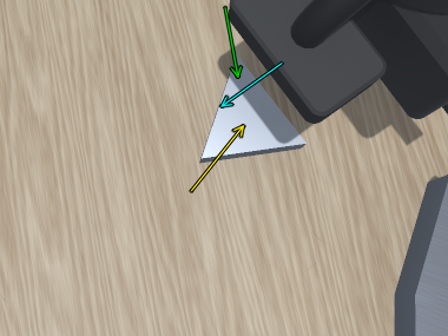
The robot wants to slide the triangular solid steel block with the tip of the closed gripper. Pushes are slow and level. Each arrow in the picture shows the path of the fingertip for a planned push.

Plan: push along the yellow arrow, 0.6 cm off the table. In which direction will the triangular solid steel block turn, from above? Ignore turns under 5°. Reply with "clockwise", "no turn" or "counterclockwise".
clockwise
